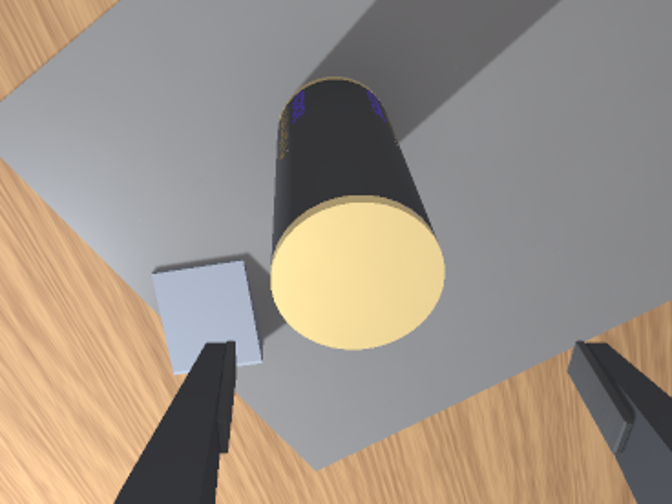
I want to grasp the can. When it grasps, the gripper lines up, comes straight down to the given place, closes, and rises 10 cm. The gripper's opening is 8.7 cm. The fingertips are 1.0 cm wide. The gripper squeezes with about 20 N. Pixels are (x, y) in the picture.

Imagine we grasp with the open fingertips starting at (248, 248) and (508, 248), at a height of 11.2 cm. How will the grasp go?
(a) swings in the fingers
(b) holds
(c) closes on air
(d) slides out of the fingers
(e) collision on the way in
b
